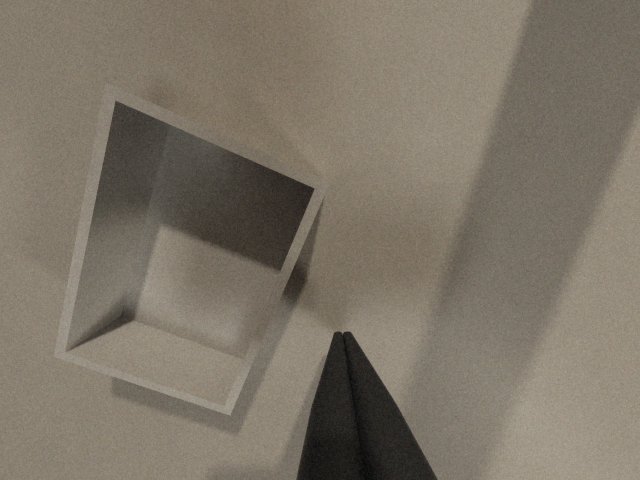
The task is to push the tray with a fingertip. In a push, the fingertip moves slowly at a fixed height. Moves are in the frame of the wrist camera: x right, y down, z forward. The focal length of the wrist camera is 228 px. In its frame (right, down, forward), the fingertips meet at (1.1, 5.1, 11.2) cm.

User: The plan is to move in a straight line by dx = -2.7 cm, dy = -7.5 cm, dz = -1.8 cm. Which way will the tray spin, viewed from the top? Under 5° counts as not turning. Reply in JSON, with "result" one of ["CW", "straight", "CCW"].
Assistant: {"result": "CCW"}
